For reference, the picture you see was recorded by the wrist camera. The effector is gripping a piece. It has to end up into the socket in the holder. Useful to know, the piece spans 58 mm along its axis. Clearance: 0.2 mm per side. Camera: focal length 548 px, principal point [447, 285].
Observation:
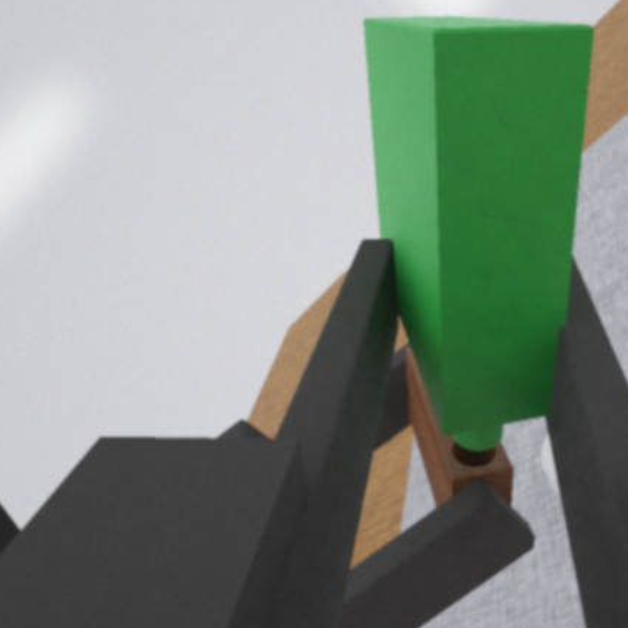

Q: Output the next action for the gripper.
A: Shift the piece 11.2 mm away from the viewer. Then push it straight in.
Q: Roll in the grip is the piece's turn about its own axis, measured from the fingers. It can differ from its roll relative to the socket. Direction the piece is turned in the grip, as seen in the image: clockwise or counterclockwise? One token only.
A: counterclockwise
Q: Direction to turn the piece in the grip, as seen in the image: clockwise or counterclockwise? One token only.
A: clockwise
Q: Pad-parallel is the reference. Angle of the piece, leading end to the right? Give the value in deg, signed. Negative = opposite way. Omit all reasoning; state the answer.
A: 0
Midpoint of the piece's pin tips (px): [451, 376]
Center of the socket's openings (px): [451, 397]
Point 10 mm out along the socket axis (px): [451, 358]
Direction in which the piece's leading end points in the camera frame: [0.01, 0.89, 0.46]
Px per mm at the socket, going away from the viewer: 3.0
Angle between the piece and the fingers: 90 deg
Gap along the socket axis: 14.0 mm
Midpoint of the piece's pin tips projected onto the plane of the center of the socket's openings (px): [451, 434]
